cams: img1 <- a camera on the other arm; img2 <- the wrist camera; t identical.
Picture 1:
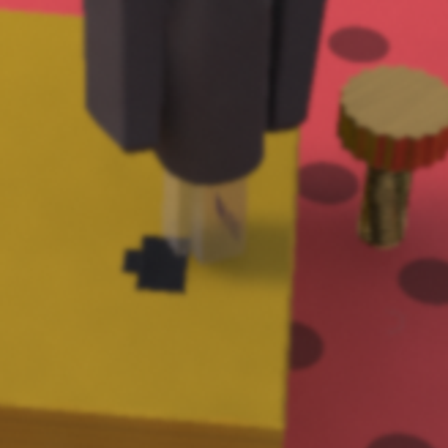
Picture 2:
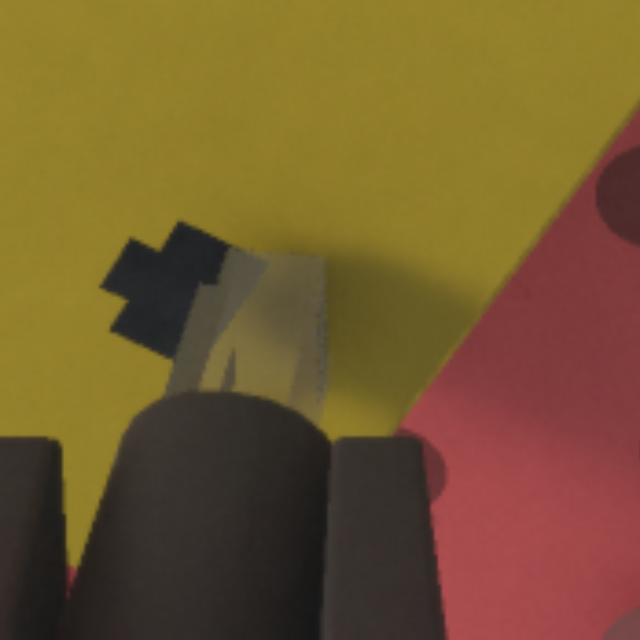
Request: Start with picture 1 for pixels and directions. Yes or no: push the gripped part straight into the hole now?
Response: No. Swing the gripped part's back end 2 deg right, pivoting on its tip. Turn it 29 deg clockwise, as seen from its back end. Shift the gripped part 6 mm left and 4 mm toward the camera. Then push it straight in.
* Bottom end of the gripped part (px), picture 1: [205, 235]
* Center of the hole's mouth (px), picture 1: [163, 263]
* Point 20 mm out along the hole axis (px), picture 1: [169, 151]
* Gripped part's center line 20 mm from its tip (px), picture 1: [208, 122]
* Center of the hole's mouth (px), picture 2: [188, 297]
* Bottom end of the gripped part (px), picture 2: [280, 316]
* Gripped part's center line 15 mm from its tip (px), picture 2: [235, 478]
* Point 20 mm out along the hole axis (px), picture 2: [128, 517]
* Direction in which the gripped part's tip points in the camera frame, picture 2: [0.14, -0.48, 0.87]
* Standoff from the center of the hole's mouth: 2 mm
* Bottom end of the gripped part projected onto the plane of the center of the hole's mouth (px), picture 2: [285, 293]
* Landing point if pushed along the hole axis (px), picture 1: [205, 248]
